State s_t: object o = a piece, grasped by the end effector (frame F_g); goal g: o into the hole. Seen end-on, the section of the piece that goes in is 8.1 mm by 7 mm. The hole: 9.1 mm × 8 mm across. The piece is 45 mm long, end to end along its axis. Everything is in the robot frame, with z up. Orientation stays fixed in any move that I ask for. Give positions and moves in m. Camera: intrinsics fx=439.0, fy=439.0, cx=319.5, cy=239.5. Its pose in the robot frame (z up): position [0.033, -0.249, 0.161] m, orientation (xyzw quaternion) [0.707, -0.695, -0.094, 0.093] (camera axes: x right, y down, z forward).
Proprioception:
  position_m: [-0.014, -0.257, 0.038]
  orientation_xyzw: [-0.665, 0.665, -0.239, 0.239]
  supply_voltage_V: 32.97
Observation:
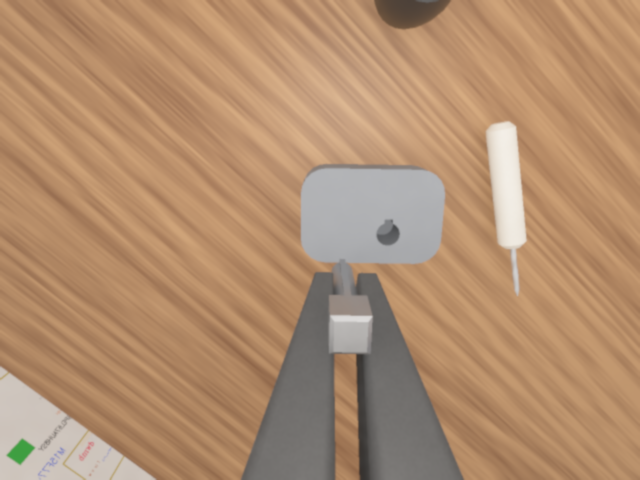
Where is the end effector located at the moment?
[-0.014, -0.257, 0.038]

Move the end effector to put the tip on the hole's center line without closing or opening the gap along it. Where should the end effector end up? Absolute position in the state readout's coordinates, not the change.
[-0.003, -0.273, 0.038]
